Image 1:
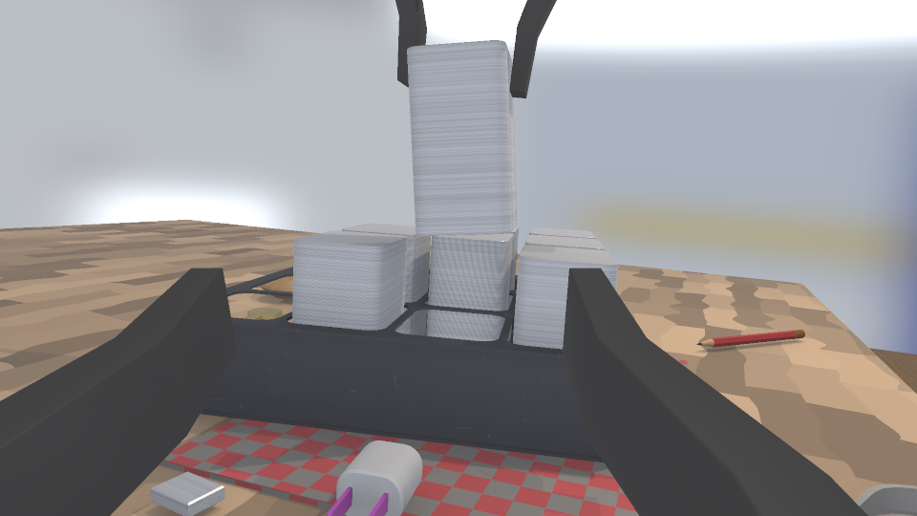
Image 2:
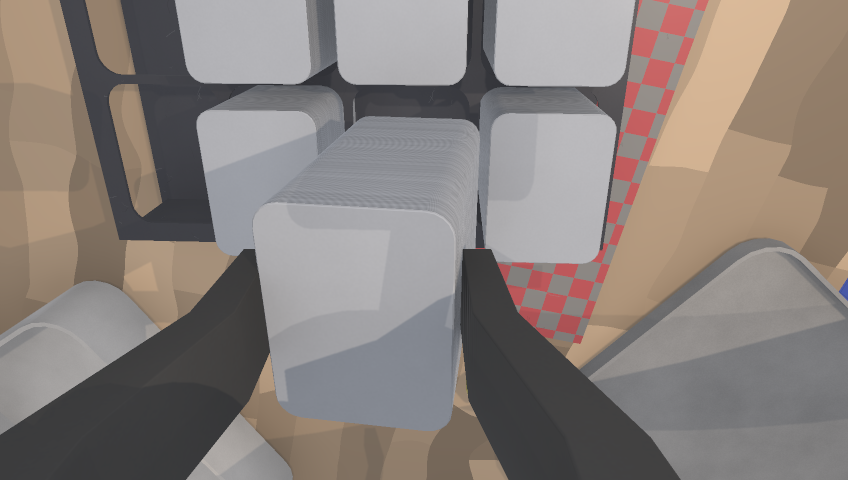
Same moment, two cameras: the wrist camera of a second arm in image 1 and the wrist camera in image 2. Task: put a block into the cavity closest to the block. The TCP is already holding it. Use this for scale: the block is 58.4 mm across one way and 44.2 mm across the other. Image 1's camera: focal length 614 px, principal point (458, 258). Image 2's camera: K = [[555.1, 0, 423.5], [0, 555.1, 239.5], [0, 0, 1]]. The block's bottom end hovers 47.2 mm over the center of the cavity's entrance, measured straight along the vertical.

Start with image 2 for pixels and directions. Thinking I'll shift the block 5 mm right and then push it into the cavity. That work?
Not yet. That move goes the wrong way. Tilt the block's tail end 5° right, pivoting on its leading end. Move the block 5 mm left. Then slide it straight in.
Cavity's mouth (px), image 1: (453, 322)
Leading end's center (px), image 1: (469, 229)
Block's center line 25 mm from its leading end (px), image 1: (467, 178)
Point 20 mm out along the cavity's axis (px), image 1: (456, 283)
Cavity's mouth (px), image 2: (411, 161)
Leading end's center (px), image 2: (416, 198)
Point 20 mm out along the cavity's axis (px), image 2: (407, 174)
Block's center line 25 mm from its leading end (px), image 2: (403, 225)
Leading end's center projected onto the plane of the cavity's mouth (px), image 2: (423, 161)
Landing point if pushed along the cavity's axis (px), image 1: (464, 323)
